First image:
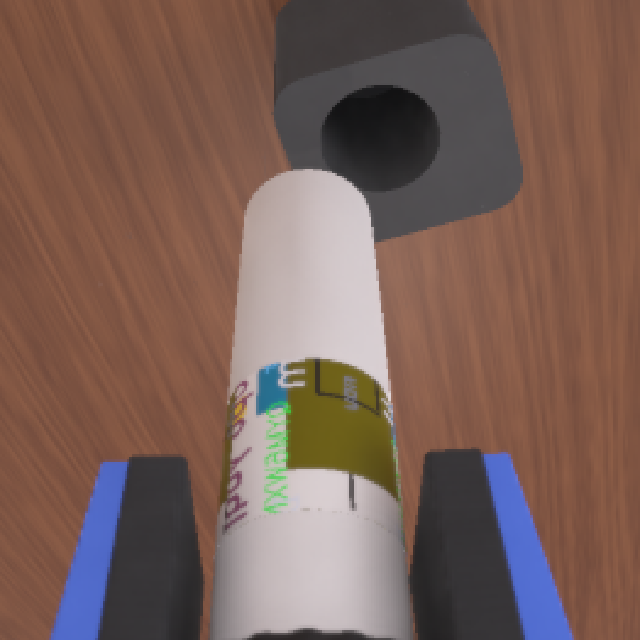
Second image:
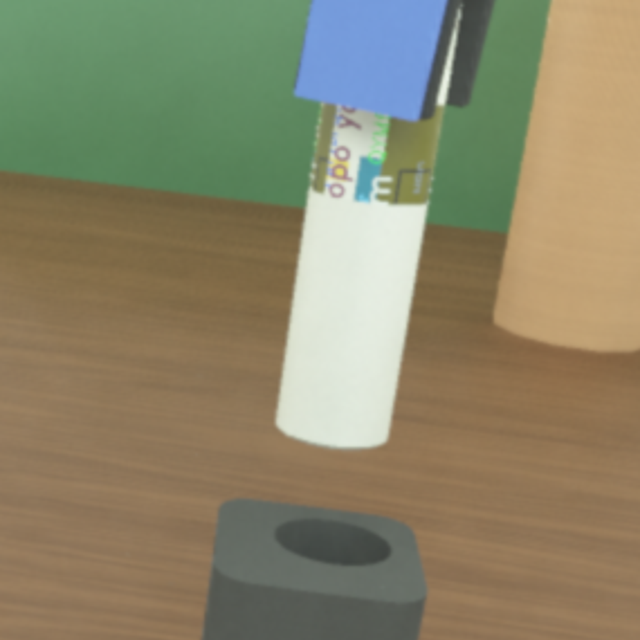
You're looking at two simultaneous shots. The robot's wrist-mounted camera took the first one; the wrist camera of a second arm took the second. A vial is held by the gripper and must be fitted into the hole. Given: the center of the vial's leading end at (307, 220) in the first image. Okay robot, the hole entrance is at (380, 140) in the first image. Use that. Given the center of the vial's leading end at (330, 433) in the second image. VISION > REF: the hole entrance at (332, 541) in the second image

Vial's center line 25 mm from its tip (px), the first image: (308, 306)
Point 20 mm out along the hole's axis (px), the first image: (391, 192)
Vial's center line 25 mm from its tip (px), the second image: (348, 317)
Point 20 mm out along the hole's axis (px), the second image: (347, 449)
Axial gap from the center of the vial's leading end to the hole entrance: 18 mm
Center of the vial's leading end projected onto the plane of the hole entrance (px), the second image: (318, 511)
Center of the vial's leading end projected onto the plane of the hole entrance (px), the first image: (305, 172)

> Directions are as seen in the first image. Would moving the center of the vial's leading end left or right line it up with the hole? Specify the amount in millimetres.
16 mm right

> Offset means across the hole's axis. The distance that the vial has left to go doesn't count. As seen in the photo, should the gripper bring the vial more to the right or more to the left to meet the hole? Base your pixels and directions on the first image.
It should bring it more to the right.

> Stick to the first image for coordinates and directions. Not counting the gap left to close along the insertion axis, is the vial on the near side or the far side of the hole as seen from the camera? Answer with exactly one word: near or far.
far

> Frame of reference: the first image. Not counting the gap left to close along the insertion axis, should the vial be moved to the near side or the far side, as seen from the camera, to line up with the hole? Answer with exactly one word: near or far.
near

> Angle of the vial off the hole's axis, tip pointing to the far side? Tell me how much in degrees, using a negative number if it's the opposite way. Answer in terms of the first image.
0

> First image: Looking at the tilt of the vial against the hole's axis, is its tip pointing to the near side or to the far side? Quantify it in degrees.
0 deg

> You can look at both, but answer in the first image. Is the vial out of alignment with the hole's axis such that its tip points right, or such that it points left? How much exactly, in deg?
1 deg right

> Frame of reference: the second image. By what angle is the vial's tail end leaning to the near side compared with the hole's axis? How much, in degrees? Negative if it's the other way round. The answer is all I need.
-1

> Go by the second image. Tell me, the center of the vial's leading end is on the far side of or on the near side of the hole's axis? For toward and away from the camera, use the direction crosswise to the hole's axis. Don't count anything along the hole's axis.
Far side

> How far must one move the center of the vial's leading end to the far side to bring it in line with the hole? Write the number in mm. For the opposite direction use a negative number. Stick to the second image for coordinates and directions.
-16
